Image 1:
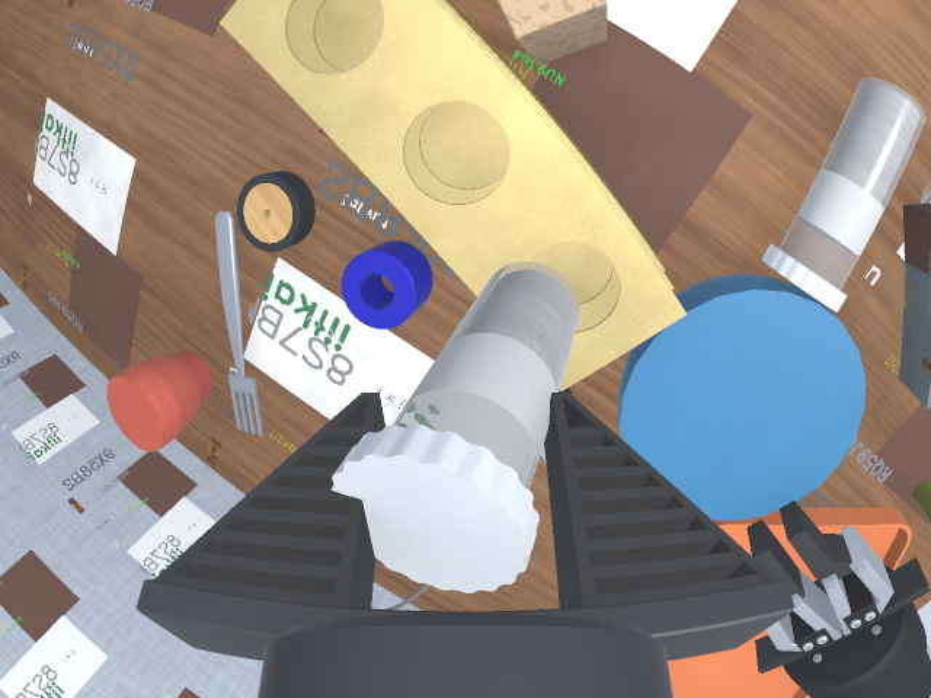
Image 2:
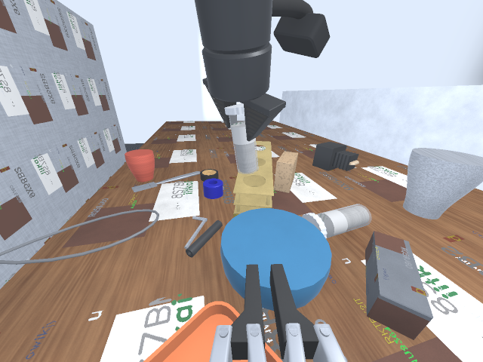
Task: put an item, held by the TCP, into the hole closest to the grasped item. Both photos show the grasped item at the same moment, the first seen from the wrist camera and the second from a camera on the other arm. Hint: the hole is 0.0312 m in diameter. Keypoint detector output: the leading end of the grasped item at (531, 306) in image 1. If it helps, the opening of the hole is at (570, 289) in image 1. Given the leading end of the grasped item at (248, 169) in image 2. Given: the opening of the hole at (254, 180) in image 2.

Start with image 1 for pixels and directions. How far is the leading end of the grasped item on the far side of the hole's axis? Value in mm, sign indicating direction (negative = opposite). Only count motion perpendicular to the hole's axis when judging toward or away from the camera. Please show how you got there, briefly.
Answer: Image 1: tip at (531, 306), hole at (570, 289)
Image 2: tip at (248, 169), hole at (254, 180)
Let g be the gap along the axis, d the offset away from image 1's camera, and s the offset to the right in image 1
s ≈ -11.7 mm
In image 1 it looks 4.1 mm out along the axis: 0.41 g + 0.91 d + 0.08 s = 4.1
In image 2 it looks 13.8 mm out along the axis: 0.82 g - 0.45 d - 0.36 s = 13.8
Solving: g = 11.8 mm, d = 0.2 mm
Final answer: 0.2
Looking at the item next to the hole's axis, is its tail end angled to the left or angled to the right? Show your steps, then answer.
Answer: Tip at (531, 306)
50 mm back along its center line: (481, 412)
If it were straight, that would be at (521, 411)
The difference has a component of 39.6 px to the left
At about 4.76 px/mm, that's 39.6 / 4.76 = 8.3 mm
Its tail end leans asin(8.3 / 50) = 10° that way, so its tip points to the right
Final answer: Left
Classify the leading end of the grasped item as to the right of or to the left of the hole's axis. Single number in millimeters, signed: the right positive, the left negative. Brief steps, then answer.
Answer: Tip at (531, 306), hole at (570, 289)
Gap along the axis ≈ 11.8 mm
Pushed straight in, it lands at (532, 289)
Its miss has a component of 37.8 px to the left
Scale that way ≈ 3.22 px/mm
Offset = 37.8 / 3.22 = 11.7 mm
Final answer: -11.7
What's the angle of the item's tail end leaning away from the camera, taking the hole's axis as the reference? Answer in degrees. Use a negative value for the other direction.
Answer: 1
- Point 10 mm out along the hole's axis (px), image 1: (571, 303)
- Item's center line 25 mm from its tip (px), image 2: (245, 152)
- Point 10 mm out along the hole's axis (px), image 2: (254, 174)
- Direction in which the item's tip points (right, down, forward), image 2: [0.13, 0.86, 0.49]
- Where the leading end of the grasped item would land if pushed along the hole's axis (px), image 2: (247, 177)
